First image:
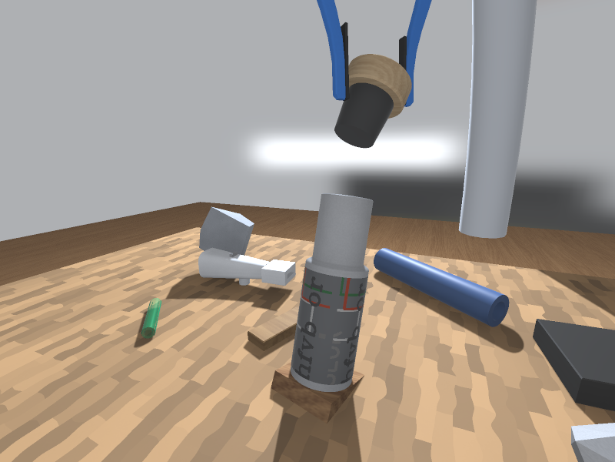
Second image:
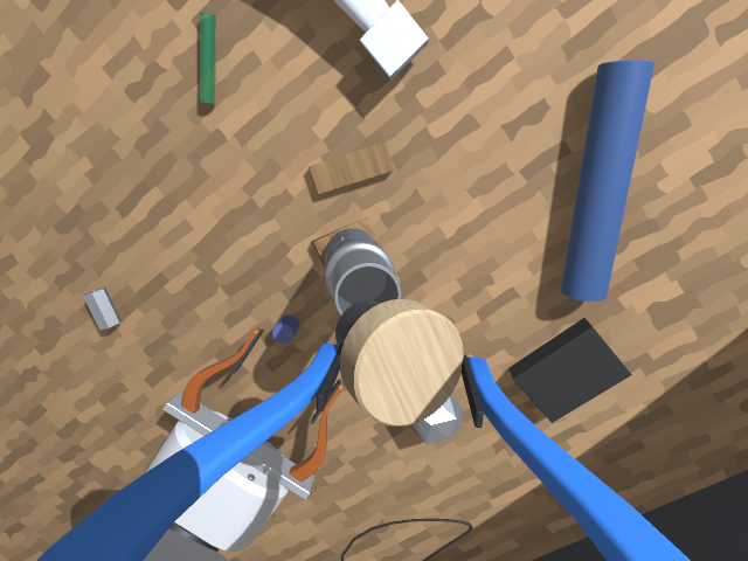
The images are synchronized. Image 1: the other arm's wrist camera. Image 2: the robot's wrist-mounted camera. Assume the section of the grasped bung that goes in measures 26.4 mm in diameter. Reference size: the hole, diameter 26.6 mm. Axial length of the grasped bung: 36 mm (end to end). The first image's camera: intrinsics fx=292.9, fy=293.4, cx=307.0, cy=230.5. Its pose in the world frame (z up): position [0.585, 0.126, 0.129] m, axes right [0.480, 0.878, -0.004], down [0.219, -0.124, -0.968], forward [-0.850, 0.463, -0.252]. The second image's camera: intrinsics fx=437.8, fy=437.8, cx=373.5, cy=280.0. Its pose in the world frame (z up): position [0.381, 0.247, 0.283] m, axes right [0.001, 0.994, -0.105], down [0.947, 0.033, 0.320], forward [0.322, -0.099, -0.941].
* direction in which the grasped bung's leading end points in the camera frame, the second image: [-0.41, -0.22, 0.88]
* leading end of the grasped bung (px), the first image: (353, 136)
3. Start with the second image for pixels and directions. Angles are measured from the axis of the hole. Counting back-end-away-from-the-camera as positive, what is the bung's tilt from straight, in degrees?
6.4 degrees
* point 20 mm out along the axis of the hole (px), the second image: (373, 309)
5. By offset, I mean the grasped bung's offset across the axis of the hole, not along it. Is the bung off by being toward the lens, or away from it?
Away from the lens, 2.5 mm.
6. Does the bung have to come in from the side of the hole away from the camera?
Yes
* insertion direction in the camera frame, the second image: [-0.11, -0.23, 0.97]
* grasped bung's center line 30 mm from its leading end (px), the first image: (375, 88)
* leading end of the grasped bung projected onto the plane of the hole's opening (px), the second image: (357, 305)
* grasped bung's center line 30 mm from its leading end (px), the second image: (403, 362)
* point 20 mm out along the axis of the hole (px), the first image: (352, 162)
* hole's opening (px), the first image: (347, 197)
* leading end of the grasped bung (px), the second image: (364, 330)
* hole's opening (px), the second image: (368, 296)
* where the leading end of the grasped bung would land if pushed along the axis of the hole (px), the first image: (344, 196)
